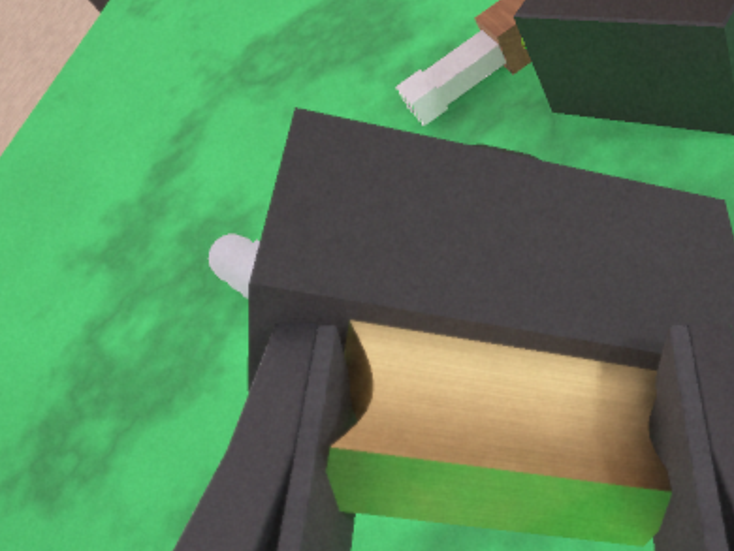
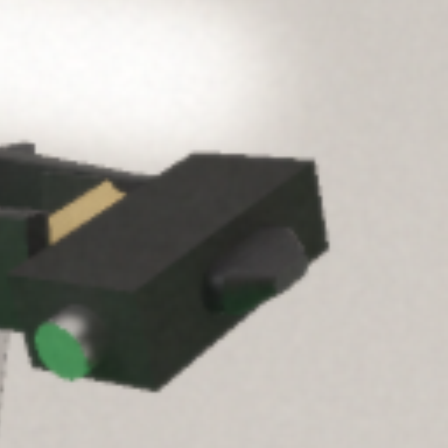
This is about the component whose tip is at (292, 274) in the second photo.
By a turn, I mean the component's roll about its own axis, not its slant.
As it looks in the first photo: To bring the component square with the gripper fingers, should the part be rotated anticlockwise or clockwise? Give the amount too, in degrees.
Anticlockwise, 15 deg
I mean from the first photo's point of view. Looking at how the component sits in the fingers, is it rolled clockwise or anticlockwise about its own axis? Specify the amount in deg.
Clockwise, 15 deg
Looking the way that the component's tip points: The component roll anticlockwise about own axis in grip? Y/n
No
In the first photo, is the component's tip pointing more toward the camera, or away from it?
Away
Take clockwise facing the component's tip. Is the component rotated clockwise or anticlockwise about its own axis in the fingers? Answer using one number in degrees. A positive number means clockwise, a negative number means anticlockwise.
-15
